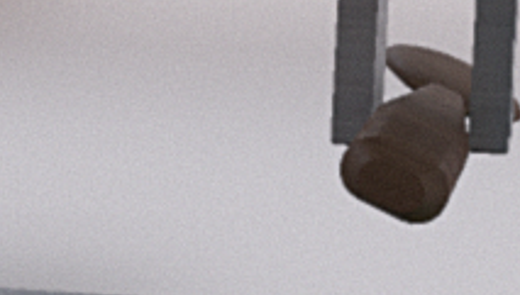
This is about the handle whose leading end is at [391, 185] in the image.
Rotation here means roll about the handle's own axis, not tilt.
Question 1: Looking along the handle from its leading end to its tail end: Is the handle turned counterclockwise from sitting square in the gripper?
No
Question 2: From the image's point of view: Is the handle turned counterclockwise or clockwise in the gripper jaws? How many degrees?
Clockwise, 22.6°
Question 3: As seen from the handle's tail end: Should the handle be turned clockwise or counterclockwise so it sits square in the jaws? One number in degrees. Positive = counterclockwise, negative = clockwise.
-22.6
